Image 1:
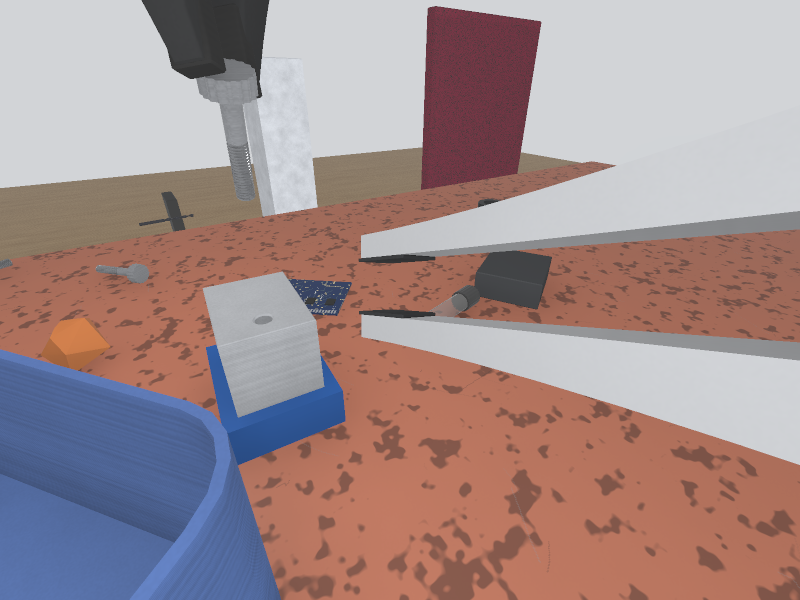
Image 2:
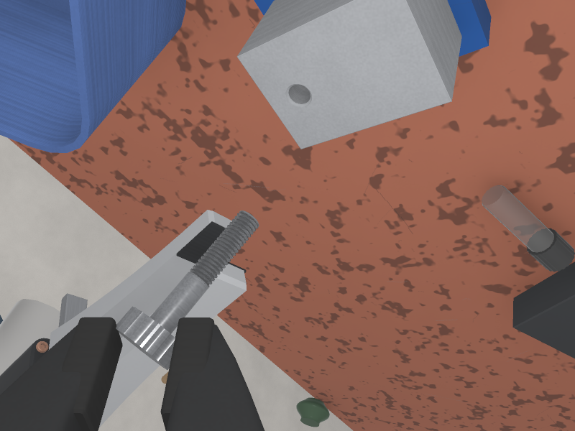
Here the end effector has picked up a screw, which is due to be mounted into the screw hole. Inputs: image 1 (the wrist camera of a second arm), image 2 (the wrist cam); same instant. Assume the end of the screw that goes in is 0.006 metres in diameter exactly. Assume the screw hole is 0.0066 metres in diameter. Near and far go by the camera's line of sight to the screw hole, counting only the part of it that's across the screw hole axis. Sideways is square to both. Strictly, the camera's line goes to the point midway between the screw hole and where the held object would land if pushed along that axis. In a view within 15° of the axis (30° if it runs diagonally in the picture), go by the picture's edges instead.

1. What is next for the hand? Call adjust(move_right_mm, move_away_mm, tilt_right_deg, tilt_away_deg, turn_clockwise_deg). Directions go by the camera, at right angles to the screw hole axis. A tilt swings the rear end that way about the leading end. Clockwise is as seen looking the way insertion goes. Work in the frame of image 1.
adjust(-2.5, -0.2, -1, 22, 0)
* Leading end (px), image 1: (246, 196)
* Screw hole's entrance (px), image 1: (263, 318)
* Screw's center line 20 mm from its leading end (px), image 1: (236, 137)
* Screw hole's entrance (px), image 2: (298, 95)
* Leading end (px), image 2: (249, 218)
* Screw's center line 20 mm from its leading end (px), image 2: (195, 283)
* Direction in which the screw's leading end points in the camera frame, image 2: [0.57, -0.73, 0.38]
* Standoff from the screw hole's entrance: 47 mm
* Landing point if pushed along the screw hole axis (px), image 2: (302, 102)
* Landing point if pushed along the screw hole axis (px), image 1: (269, 317)

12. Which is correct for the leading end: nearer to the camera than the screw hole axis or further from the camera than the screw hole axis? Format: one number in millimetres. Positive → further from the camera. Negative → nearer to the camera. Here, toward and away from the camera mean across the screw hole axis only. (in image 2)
2

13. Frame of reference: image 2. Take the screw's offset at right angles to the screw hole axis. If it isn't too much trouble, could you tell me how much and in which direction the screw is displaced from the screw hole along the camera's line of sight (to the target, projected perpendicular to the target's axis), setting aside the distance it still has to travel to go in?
2 mm away from the camera
